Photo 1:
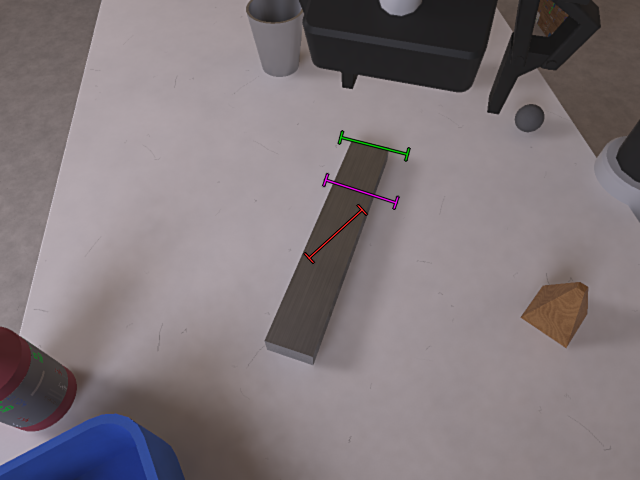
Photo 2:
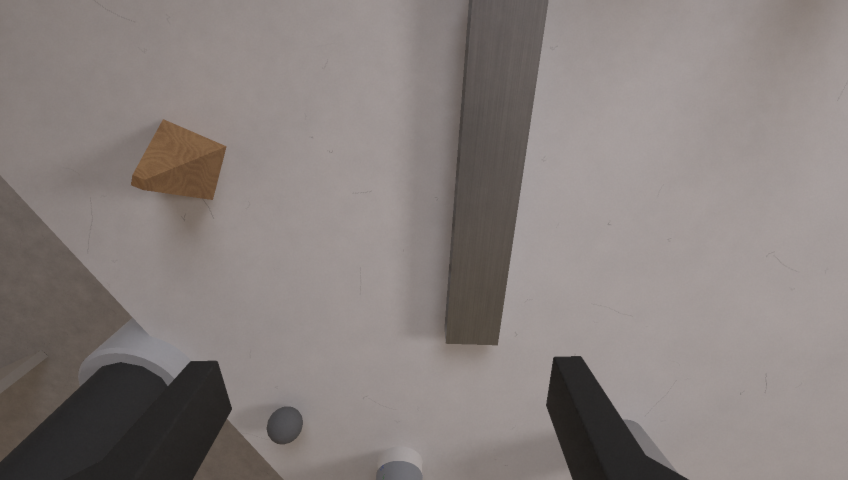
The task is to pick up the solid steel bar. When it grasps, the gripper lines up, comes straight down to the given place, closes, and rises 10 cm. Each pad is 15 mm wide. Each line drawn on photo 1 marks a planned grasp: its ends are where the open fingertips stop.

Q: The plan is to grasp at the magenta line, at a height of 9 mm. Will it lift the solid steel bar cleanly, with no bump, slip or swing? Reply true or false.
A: false
